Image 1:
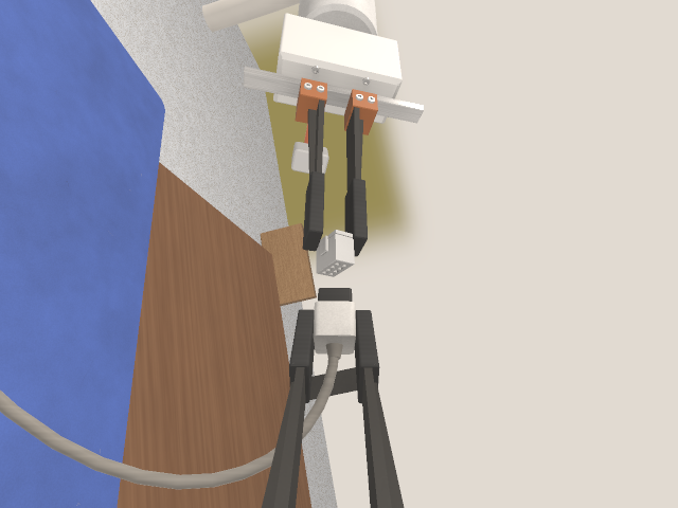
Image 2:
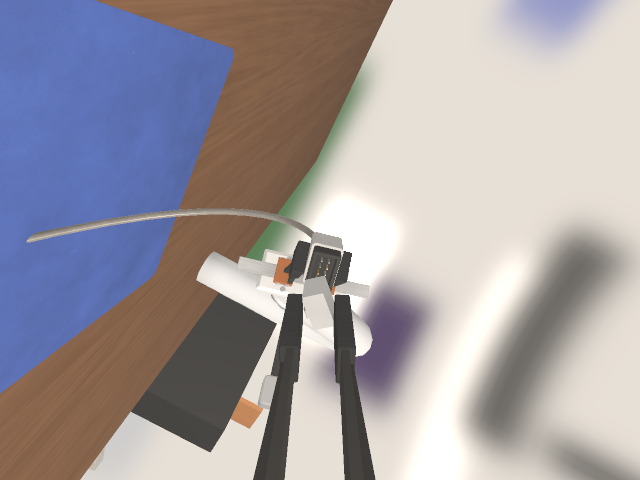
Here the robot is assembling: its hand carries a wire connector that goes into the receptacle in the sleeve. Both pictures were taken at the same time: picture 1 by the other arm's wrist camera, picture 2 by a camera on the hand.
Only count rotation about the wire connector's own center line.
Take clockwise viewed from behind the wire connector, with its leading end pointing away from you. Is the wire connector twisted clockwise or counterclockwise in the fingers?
counterclockwise
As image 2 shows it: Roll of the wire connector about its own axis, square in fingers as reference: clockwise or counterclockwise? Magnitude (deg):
counterclockwise, 18.4 deg
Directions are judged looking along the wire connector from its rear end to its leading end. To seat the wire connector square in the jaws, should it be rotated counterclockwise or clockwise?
clockwise
